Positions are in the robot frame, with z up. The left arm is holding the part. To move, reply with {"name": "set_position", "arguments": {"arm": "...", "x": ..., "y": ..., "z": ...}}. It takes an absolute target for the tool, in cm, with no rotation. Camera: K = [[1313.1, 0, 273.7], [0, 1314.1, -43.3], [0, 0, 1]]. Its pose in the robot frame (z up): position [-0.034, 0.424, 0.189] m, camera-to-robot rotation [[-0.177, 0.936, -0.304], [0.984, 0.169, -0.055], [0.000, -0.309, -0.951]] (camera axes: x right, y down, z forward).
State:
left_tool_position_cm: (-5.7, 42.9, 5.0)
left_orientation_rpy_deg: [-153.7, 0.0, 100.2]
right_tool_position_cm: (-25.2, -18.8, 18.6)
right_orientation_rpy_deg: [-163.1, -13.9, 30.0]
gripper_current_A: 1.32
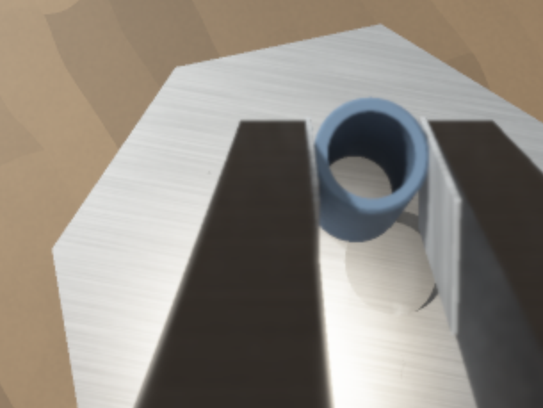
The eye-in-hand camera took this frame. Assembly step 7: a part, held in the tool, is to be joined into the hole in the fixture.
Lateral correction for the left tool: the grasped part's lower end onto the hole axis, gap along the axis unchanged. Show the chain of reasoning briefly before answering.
Now at (-5.7, 42.9, 5.0)
Move by (0.7, 0.6, 0.0)
x: -5.7 + 0.7 = -5.0
y: 42.9 + 0.6 = 43.5
z: 5.0 + 0.0 = 5.0
Answer: {"name": "set_position", "arguments": {"arm": "left", "x": -5.0, "y": 43.5, "z": 5.0}}
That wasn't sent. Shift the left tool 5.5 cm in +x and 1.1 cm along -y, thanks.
{"name": "set_position", "arguments": {"arm": "left", "x": -0.2, "y": 41.8, "z": 5.0}}
